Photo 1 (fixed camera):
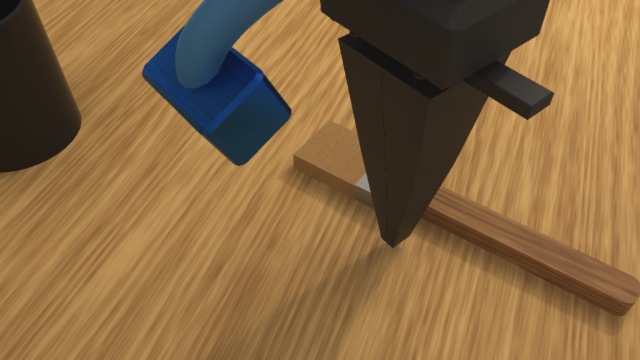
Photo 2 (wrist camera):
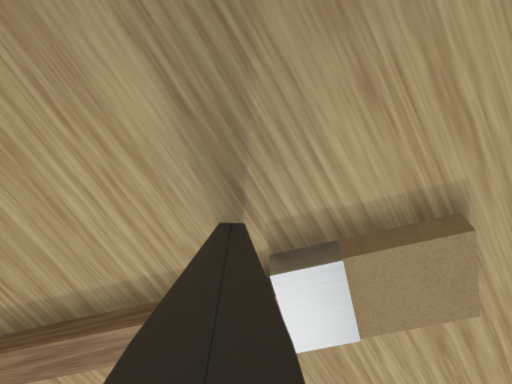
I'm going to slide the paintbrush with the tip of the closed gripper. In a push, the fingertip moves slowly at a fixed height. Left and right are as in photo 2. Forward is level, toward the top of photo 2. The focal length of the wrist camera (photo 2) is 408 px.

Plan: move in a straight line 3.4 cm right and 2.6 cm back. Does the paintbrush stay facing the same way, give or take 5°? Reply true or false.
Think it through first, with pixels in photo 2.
The push goes from (232, 235) to (321, 293).
In photo 2, it goes mostly right.
The center of mass is at (257, 309).
The push's line passes above the center of mass.
Pushing right, above the center of mass, turns it clockwise.
Answer: false

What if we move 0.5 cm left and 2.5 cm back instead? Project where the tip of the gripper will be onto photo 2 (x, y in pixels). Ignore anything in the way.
(220, 289)

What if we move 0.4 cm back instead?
(232, 244)

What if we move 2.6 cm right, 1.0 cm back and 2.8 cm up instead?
(313, 313)

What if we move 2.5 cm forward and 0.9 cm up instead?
(228, 184)
